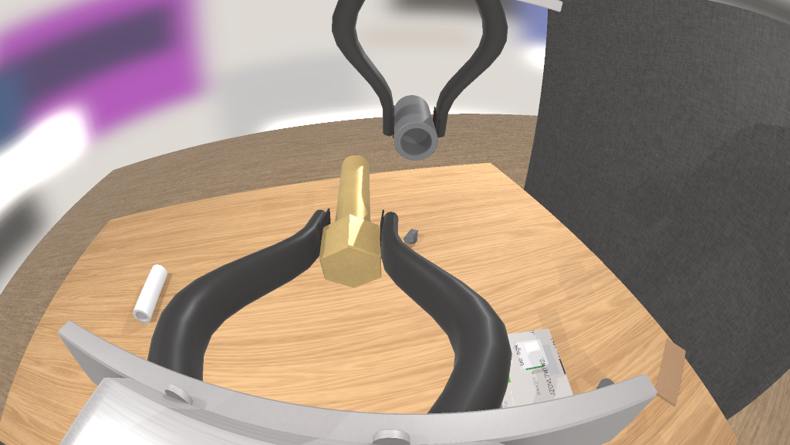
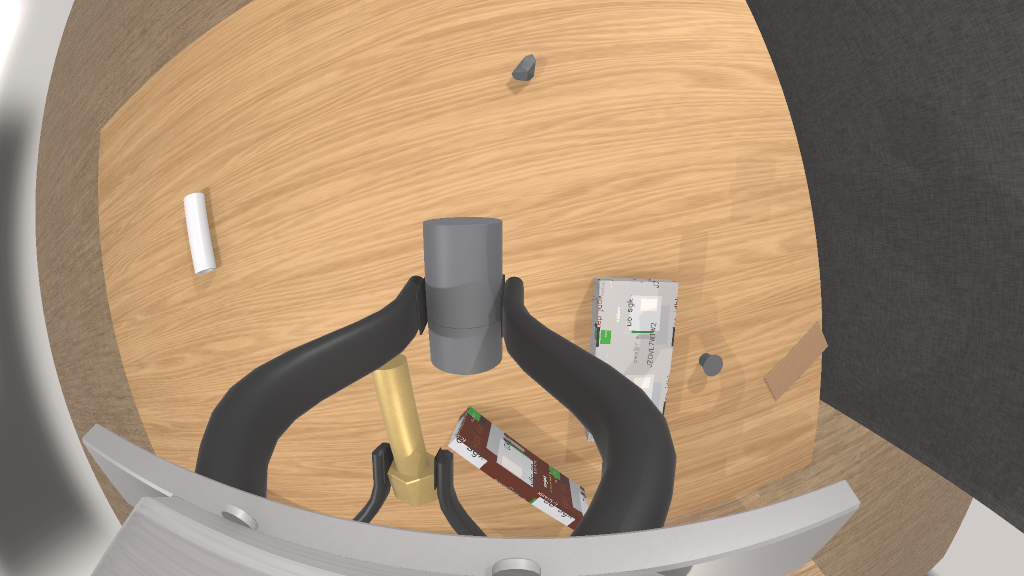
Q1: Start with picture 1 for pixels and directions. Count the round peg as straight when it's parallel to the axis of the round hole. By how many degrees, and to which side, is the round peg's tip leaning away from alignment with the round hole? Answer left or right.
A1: 4 degrees, left
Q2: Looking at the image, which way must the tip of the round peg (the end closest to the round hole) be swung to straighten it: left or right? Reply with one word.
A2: right
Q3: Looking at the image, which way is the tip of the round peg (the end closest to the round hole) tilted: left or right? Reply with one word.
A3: left
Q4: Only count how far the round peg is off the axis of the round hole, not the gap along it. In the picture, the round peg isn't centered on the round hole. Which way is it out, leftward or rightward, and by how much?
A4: Leftward, 32.1 mm
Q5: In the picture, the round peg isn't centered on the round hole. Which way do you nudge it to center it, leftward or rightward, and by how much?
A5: Rightward, 32.1 mm
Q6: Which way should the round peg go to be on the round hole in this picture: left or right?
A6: right
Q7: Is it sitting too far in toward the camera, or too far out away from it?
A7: Too far out away from it
